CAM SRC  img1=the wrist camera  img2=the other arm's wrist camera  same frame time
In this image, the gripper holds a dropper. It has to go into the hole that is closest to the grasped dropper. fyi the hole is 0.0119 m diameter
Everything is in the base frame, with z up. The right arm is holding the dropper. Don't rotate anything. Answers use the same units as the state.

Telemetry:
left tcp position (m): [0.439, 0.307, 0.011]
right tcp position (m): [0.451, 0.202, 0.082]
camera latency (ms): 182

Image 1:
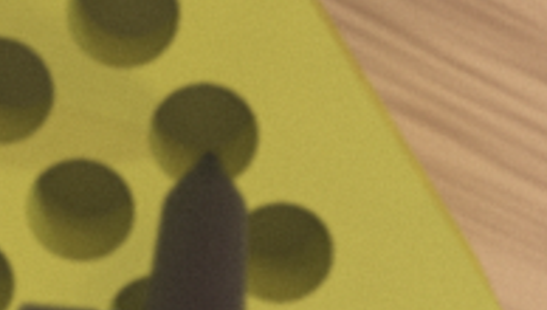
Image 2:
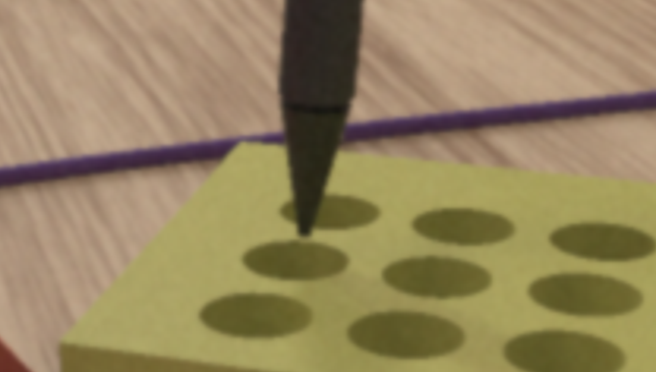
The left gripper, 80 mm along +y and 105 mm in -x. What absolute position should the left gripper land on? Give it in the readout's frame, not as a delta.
[0.334, 0.387, 0.011]
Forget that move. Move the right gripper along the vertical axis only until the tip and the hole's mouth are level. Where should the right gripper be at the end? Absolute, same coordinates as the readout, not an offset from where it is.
[0.451, 0.202, 0.080]
